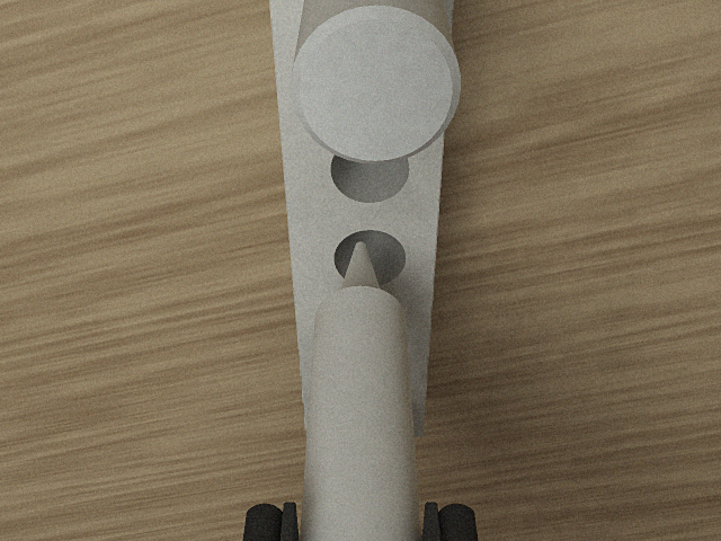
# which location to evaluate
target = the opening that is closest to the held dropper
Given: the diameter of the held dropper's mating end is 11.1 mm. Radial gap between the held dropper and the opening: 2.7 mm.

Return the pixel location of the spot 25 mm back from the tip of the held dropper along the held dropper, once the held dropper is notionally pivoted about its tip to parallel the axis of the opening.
x=360, y=322
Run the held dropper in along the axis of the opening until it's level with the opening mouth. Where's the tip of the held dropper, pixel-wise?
x=360, y=238
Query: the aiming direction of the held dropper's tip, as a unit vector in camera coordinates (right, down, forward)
[0.00, -0.63, 0.78]
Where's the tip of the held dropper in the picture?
x=360, y=245
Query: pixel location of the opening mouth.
x=369, y=259
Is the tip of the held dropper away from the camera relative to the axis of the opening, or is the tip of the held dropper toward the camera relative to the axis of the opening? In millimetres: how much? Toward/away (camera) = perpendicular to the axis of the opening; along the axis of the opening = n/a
6 mm toward
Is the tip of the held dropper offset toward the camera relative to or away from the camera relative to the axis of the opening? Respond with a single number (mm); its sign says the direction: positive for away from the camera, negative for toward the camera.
-6
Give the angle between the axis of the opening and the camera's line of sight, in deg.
38
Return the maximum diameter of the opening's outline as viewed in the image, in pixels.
72
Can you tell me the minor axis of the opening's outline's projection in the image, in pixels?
56
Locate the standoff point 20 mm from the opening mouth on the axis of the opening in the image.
x=370, y=318
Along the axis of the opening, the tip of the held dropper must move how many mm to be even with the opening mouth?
3 mm
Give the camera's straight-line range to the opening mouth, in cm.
17.3 cm
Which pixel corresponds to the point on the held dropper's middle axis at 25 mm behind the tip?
x=360, y=322
